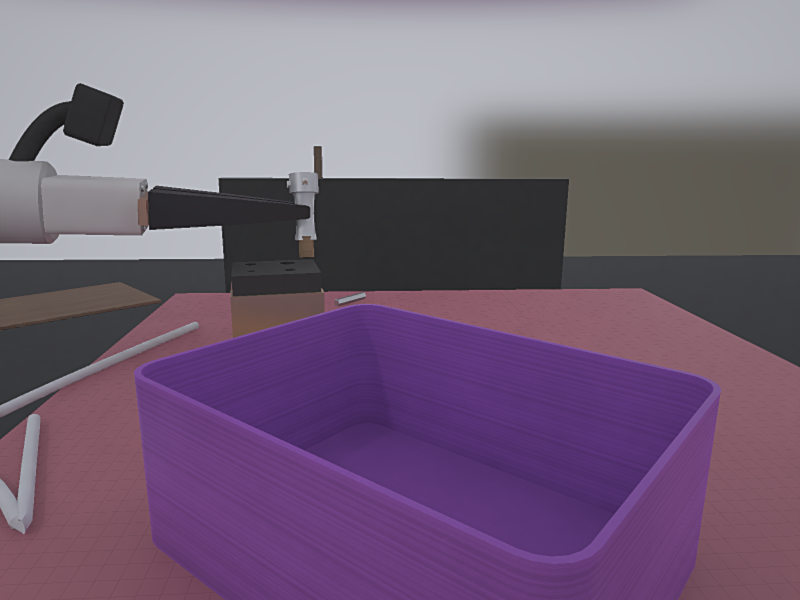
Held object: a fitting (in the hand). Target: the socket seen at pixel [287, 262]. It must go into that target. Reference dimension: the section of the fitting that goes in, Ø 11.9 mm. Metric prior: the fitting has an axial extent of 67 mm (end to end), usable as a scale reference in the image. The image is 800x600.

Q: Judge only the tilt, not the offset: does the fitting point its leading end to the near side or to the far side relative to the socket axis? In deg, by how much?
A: 11° to the near side
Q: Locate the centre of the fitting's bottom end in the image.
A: (306, 257)
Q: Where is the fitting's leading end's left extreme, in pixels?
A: (299, 257)
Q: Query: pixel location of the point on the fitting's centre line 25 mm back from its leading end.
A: (305, 226)
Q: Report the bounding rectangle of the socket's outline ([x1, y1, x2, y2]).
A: [279, 261, 295, 264]
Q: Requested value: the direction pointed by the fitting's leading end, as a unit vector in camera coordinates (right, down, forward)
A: [0.03, 1.00, 0.06]
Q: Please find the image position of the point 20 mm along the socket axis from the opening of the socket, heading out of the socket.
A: (286, 238)
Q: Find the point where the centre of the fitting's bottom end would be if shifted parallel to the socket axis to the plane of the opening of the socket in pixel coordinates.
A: (306, 263)
